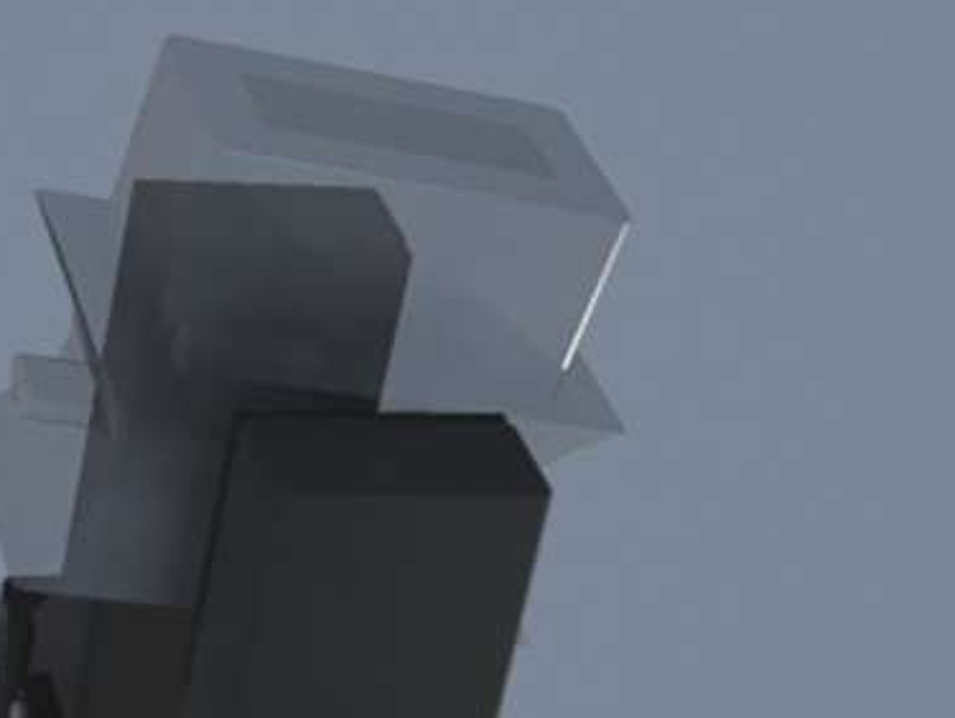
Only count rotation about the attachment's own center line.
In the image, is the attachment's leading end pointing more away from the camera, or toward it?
toward
